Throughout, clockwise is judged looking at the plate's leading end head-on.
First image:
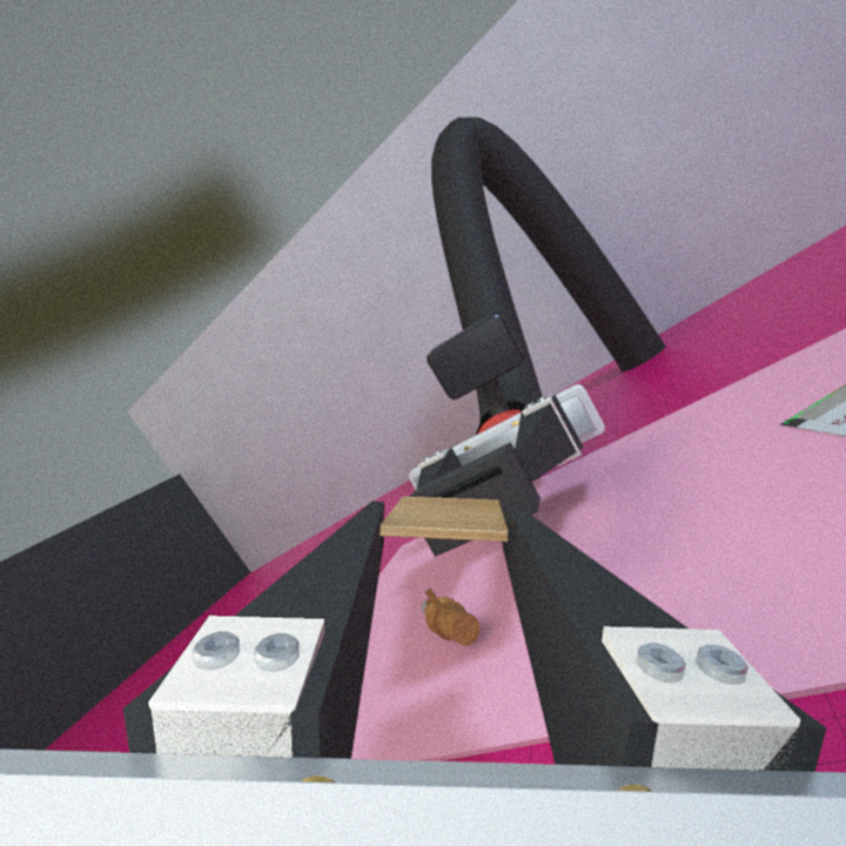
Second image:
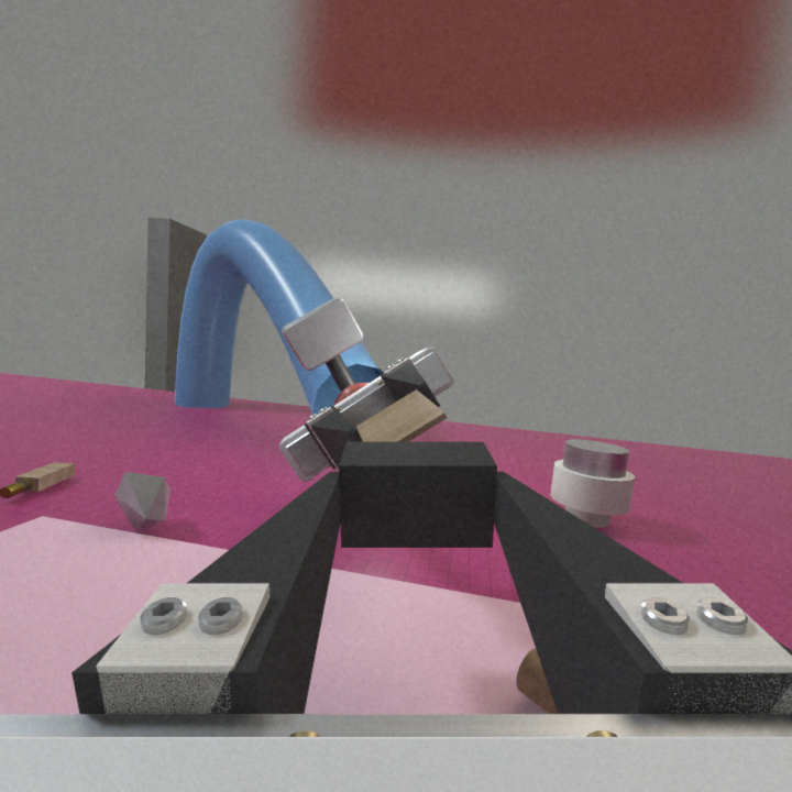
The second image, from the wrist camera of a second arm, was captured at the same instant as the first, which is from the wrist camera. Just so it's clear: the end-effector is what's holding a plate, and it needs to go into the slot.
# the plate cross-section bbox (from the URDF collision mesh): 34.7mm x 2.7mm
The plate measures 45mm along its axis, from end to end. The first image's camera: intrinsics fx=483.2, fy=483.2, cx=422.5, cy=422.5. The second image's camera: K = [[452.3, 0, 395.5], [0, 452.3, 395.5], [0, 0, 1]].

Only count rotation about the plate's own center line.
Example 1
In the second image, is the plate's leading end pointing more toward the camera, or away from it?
Toward
